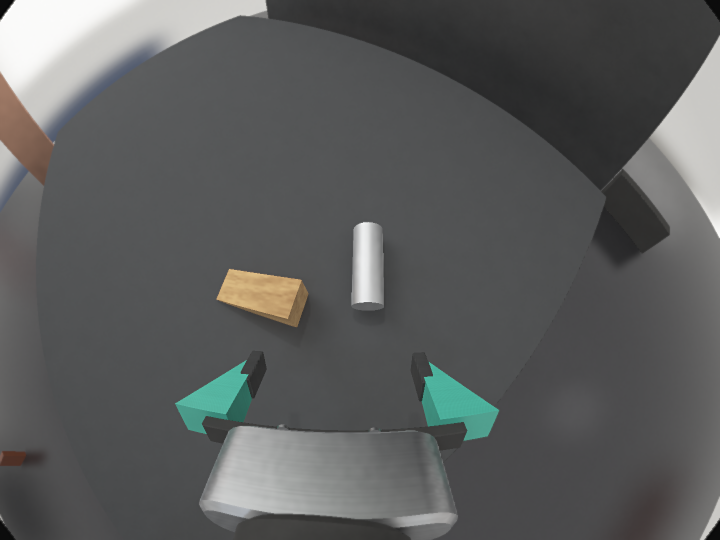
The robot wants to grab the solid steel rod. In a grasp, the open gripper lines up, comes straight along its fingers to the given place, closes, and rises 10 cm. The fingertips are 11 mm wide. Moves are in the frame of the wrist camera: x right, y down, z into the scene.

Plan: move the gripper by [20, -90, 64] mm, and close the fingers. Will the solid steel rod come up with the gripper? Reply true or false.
false
